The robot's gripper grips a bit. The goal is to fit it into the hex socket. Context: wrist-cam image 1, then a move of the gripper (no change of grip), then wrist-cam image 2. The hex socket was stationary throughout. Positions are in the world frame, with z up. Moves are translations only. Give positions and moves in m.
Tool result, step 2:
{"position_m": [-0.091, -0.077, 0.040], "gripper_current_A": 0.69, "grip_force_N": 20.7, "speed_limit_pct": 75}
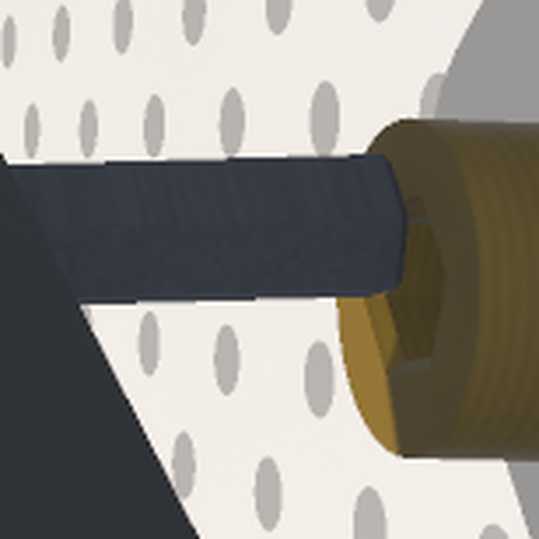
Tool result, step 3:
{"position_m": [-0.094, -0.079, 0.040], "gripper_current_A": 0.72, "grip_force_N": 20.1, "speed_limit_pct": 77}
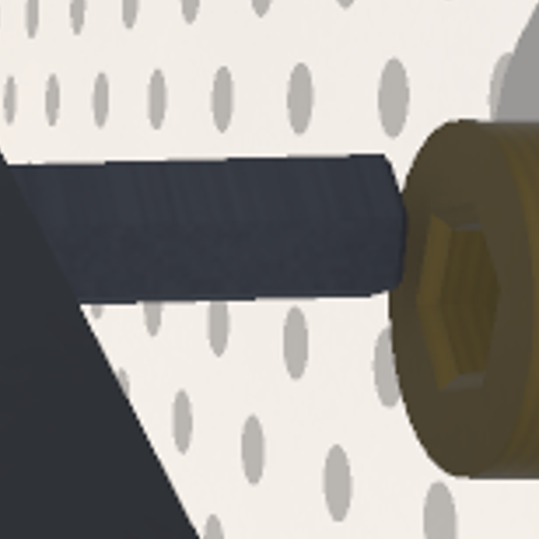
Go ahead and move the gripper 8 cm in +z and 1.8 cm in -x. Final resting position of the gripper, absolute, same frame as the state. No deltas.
[-0.112, -0.079, 0.120]

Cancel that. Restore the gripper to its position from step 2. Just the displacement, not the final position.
[0.003, 0.002, 0.000]
